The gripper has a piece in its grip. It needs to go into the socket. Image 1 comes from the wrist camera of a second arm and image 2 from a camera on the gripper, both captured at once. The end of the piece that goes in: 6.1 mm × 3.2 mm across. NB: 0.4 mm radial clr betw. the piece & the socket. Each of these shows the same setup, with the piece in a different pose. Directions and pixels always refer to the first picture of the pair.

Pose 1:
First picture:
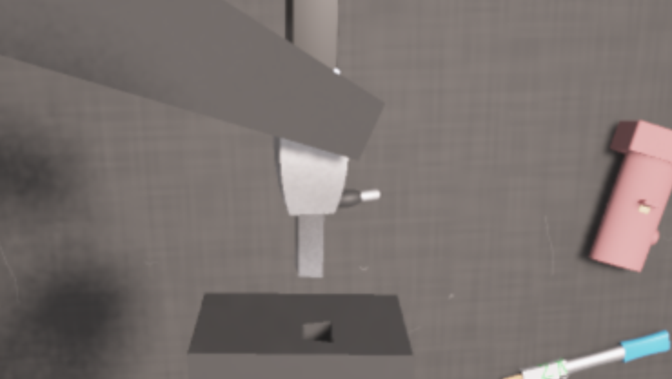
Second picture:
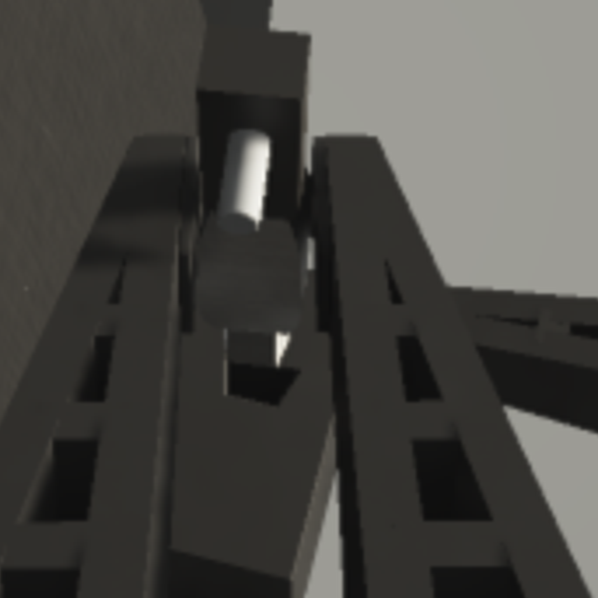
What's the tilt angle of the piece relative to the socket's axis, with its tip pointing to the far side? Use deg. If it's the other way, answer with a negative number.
0
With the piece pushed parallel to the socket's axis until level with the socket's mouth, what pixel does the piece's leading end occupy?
(307, 332)
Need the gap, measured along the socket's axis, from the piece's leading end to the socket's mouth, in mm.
9.4 mm

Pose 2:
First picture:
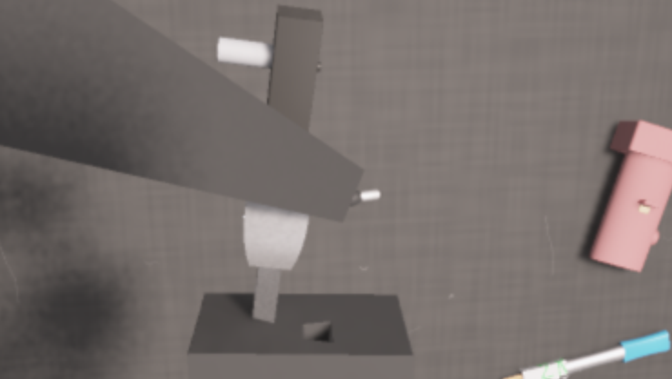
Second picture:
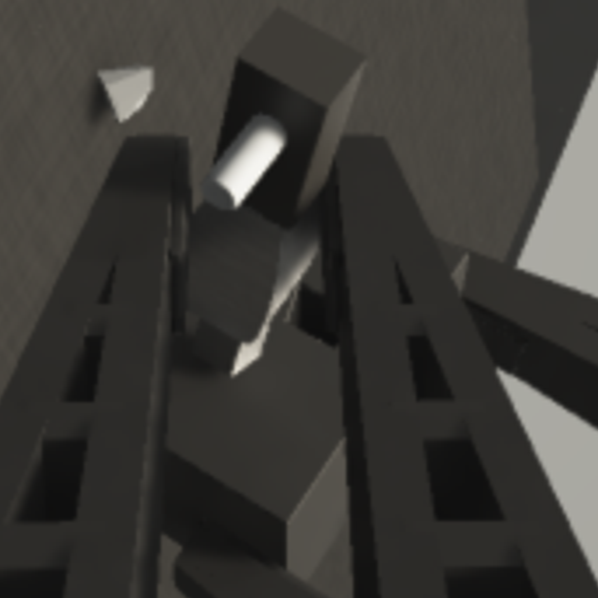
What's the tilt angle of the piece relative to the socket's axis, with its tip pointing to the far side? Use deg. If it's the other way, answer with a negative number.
7
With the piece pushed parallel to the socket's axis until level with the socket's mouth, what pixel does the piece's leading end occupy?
(263, 316)
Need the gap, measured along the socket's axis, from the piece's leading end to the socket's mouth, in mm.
0.7 mm
